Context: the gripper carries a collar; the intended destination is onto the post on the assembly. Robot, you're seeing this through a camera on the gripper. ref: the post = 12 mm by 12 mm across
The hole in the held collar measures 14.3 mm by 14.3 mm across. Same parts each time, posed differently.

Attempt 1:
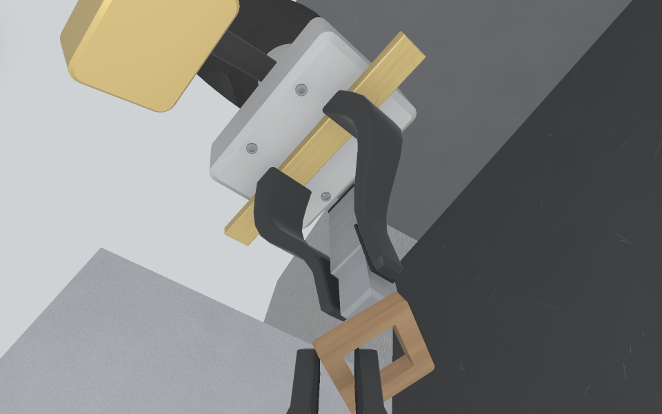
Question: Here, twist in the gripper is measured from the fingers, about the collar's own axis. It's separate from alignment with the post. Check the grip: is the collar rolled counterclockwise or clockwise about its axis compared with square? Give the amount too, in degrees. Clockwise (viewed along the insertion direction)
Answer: 23.8° counterclockwise
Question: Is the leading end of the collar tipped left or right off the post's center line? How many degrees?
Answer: 18.3° left
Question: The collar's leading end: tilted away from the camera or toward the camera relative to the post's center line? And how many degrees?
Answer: 3.3° away
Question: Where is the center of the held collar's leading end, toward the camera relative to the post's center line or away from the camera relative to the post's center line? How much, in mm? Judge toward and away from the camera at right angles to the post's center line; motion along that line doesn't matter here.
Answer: 1.3 mm away

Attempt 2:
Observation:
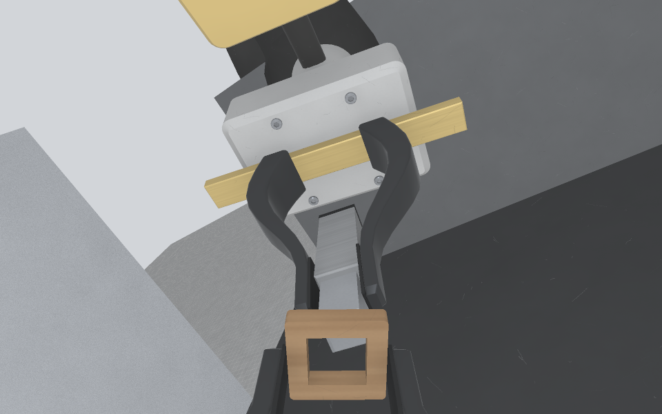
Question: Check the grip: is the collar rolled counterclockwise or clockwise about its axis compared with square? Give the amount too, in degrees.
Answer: 0.8° counterclockwise
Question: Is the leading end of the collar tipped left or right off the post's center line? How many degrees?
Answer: 0.0°
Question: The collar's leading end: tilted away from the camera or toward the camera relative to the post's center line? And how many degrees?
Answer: 0.0°
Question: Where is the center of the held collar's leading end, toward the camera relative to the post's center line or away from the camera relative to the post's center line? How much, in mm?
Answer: 4.5 mm toward

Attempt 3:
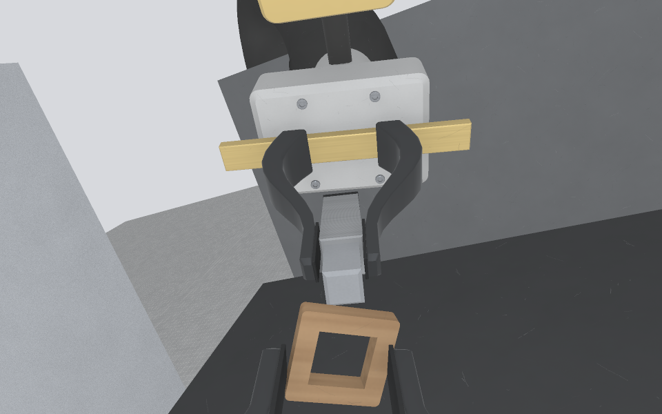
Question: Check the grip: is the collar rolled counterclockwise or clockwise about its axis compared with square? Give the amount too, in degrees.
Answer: 11.9° clockwise
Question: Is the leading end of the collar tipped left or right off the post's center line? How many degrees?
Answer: 10.0° left
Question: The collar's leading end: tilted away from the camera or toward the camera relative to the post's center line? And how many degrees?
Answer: 5.2° away
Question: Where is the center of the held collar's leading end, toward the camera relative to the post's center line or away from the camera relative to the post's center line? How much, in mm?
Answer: 1.2 mm away

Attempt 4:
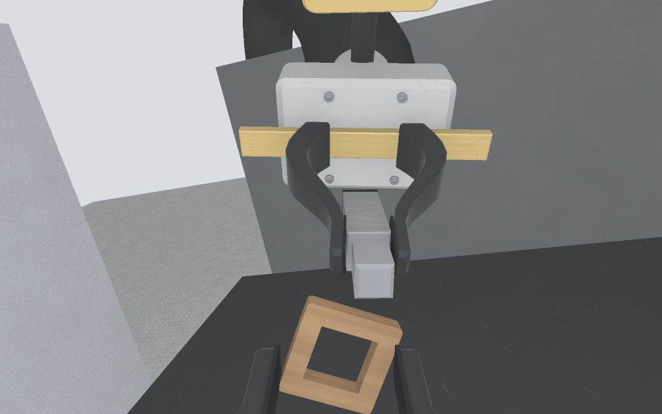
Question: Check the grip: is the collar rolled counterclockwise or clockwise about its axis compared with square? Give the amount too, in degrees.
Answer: 19.1° clockwise
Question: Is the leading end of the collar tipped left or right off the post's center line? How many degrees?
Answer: 3.9° left
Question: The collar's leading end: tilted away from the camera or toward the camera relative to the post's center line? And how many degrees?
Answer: 7.7° away
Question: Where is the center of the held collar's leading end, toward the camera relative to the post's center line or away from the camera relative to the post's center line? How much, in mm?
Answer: 2.1 mm away

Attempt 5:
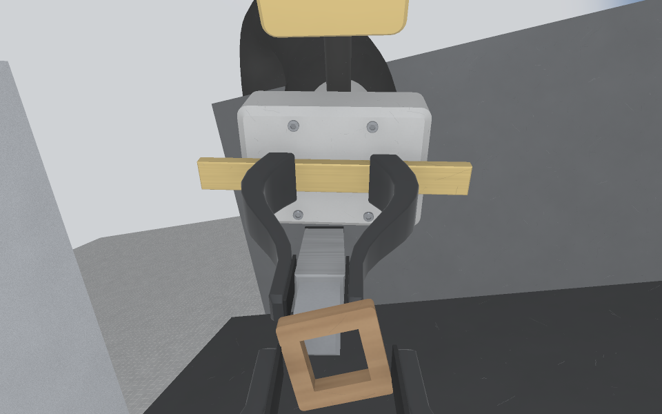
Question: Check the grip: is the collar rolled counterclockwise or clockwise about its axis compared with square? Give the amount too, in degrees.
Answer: 13.5° counterclockwise
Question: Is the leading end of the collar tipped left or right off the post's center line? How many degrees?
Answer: 0.0°
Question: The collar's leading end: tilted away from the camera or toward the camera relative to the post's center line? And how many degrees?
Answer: 0.0°
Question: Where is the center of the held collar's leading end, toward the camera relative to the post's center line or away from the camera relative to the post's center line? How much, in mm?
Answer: 1.1 mm away

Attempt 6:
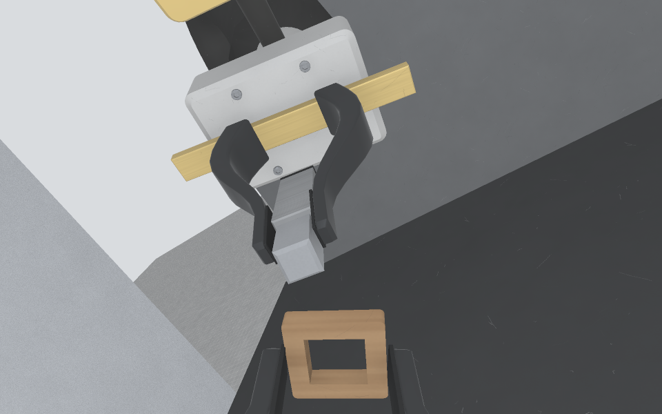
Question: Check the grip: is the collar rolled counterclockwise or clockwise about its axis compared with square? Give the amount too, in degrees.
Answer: 4.7° counterclockwise
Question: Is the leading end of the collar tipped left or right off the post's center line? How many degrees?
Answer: 6.3° right
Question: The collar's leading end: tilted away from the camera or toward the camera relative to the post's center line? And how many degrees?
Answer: 3.7° toward
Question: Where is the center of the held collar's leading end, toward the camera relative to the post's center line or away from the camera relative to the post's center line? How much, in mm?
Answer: 8.5 mm away

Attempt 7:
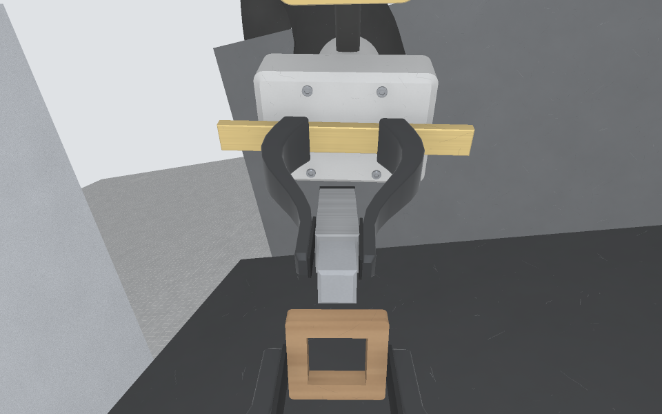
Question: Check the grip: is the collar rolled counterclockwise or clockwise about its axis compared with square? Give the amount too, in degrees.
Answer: 0.0°
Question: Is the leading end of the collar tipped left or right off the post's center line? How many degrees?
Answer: 0.0°
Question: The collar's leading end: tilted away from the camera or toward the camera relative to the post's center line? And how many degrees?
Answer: 0.0°
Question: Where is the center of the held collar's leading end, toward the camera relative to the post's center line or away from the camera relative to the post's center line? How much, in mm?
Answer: 0.0 mm

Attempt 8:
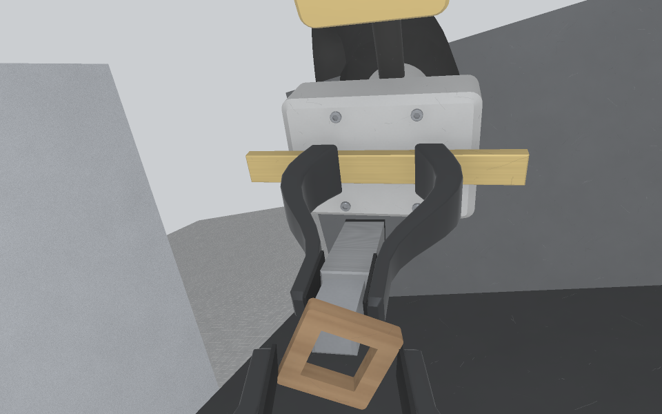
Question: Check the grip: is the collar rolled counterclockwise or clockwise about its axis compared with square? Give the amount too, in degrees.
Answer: 21.8° clockwise
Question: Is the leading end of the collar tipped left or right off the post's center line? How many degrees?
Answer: 11.7° left
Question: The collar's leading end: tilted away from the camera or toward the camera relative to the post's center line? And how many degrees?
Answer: 2.4° toward
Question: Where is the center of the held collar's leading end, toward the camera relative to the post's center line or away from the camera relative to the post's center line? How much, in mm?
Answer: 0.7 mm away
